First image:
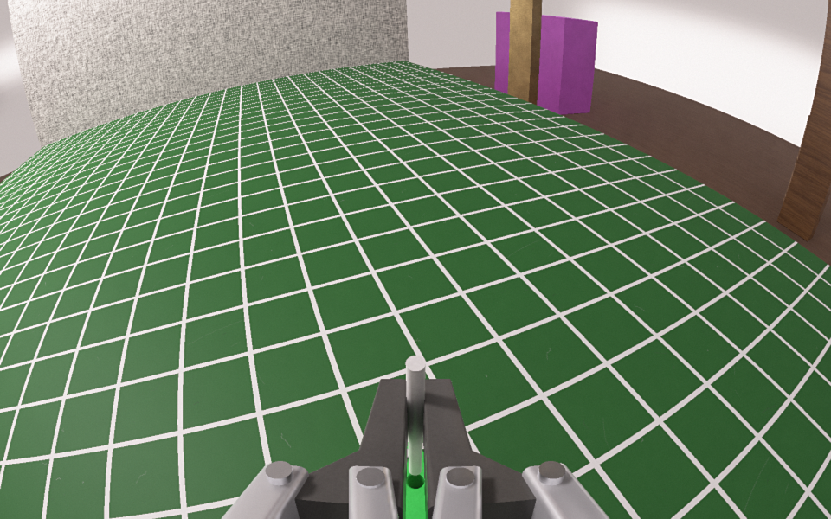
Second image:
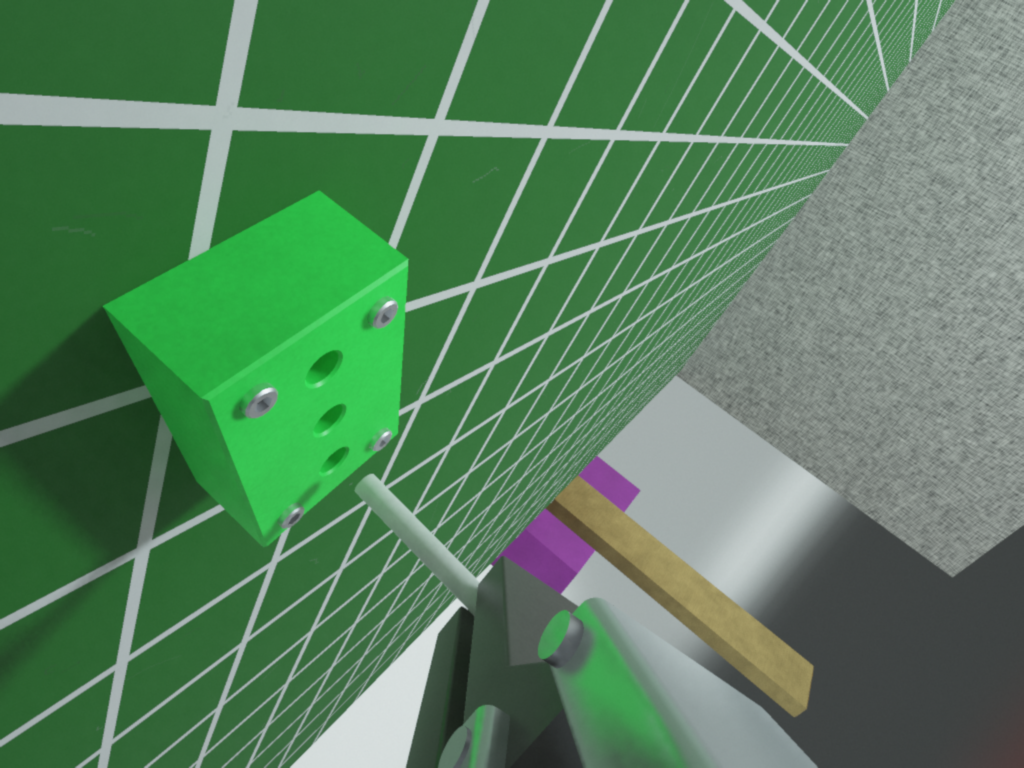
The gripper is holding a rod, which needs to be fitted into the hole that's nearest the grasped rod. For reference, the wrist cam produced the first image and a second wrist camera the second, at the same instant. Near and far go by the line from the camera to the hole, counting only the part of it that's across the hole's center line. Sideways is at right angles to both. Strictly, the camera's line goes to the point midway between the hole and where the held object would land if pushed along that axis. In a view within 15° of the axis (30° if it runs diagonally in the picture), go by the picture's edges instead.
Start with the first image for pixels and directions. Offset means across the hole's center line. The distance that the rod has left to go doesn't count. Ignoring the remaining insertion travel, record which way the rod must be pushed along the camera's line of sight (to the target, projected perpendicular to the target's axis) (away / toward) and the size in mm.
Toward, 1.3 mm
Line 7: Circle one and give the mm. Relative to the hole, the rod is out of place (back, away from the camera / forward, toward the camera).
Back, away from the camera, 1.3 mm
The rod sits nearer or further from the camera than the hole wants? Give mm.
Further, 1.3 mm.
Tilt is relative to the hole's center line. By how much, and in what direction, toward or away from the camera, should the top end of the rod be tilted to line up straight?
4° away from the camera
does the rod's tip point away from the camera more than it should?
yes
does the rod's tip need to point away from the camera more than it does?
no
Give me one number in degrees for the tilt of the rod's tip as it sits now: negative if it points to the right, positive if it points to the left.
+2°
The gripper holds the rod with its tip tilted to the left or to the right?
The tip is tilted to the left.
